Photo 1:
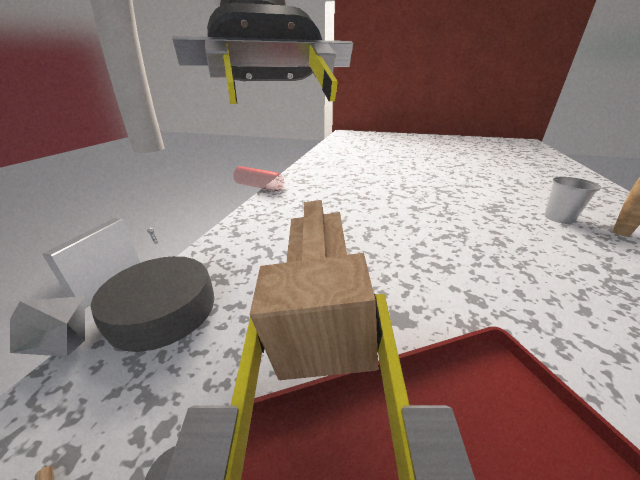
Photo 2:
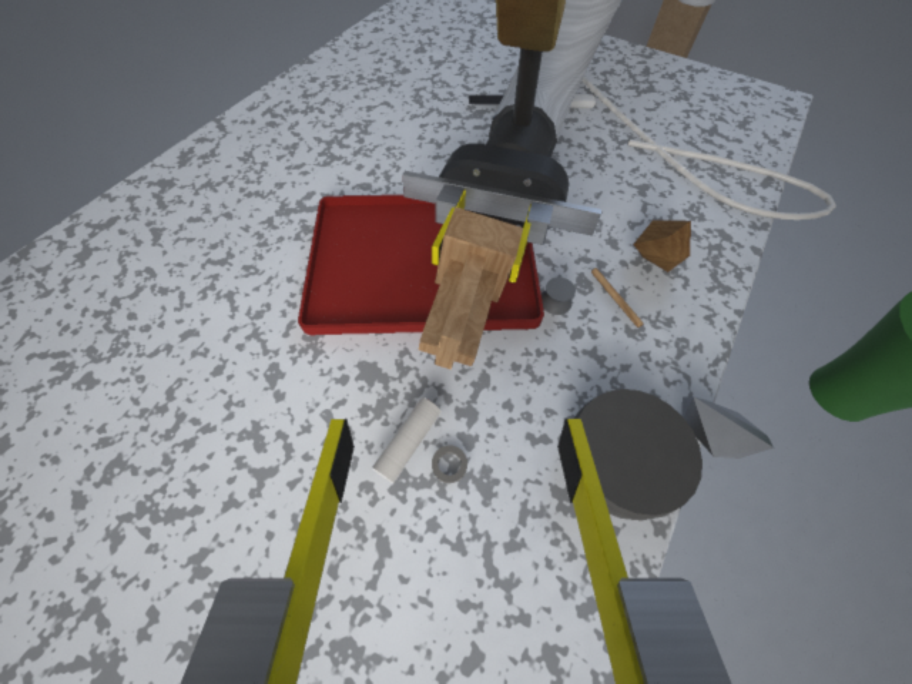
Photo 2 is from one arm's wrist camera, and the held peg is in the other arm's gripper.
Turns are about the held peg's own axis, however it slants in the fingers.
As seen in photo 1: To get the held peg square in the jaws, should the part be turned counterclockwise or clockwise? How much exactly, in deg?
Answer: Clockwise, 8 degrees
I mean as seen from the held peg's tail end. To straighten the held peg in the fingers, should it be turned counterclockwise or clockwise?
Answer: Clockwise
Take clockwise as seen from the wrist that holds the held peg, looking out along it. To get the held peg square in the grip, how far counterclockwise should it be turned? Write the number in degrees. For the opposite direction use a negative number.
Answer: -8
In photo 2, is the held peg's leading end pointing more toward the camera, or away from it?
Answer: Toward
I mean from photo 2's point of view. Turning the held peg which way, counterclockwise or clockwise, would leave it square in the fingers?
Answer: Counterclockwise
